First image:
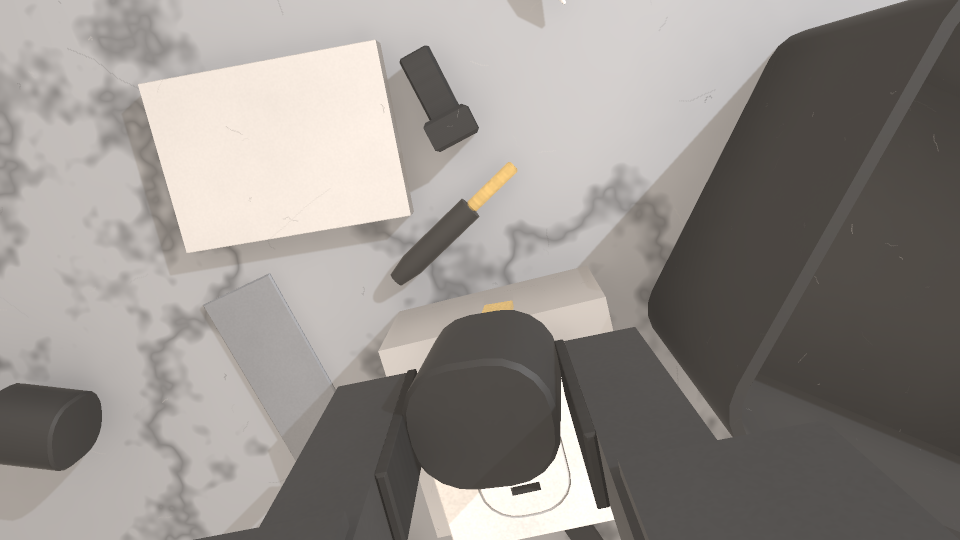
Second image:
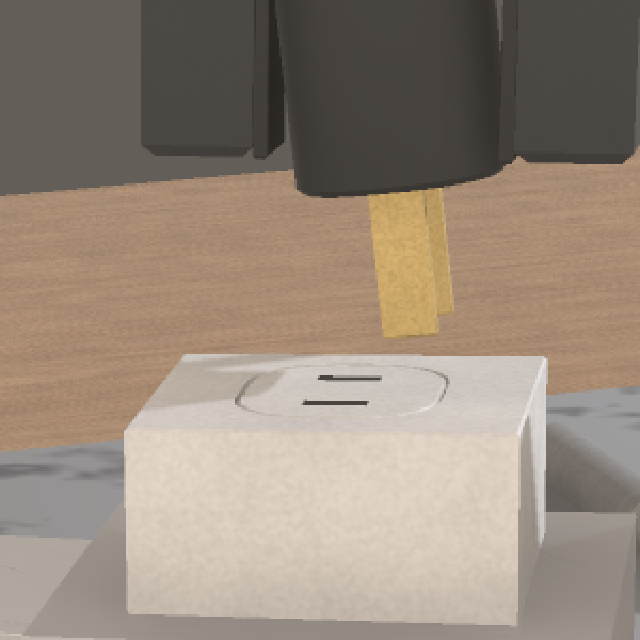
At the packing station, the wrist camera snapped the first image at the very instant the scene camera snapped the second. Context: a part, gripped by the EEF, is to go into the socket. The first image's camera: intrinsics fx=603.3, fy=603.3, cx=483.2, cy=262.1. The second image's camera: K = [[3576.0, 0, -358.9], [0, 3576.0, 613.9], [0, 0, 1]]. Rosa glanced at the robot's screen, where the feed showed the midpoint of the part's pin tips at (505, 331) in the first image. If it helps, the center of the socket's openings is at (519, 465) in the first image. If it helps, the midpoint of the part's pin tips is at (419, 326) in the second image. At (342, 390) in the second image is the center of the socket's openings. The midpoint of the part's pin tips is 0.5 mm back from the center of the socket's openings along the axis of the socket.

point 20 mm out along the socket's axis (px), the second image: (341, 212)
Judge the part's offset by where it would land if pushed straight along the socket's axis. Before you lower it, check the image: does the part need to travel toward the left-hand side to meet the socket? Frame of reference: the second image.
Yes
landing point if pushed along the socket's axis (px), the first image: (505, 331)
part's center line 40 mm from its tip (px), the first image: (481, 421)
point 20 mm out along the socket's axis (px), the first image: (522, 520)
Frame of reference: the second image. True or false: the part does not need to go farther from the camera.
True
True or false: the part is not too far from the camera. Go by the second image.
False
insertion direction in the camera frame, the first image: [0.03, -0.23, 0.97]
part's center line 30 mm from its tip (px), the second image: (393, 76)
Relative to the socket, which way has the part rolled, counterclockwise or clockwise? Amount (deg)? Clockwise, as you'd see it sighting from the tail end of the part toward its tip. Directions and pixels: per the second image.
clockwise, 2°
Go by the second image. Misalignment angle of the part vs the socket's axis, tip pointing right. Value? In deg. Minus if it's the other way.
6
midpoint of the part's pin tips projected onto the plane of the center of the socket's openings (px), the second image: (419, 329)
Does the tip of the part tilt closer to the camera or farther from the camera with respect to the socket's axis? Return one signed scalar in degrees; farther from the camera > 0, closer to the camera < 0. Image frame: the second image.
-1
